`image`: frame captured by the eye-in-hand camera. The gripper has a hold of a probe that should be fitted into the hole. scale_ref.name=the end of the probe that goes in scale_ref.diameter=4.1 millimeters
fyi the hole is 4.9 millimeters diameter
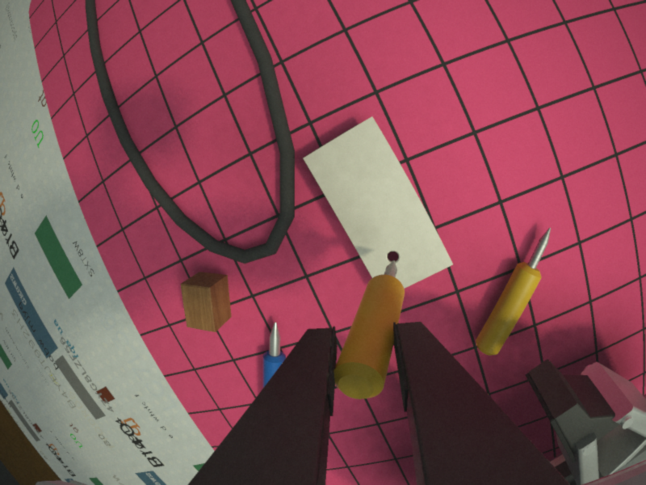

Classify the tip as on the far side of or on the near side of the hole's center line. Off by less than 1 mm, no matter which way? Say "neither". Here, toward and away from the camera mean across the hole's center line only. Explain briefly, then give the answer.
Tip at (393, 261), hole at (392, 257)
Gap along the axis ≈ 11.5 mm
Pushed straight in, it lands at (394, 252)
Its miss has a component of 4.8 px to the near side
Scale that way ≈ 2.44 px/mm
Offset = 4.8 / 2.44 = 2.0 mm
Answer: near side

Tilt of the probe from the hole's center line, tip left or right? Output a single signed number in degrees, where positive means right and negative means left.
4

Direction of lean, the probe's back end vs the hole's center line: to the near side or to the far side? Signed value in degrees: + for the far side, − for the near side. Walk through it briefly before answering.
If it were straight, the probe would be seen about 18° from end-on
It's seen about 29° from end-on
Its back end leans 29 - 18 = 11° to the far side, so its tip points to the near side
Answer: 11

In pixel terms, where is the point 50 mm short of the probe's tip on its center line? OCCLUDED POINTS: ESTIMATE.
(366, 354)

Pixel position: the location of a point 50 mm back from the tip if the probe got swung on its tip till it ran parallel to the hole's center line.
(384, 324)
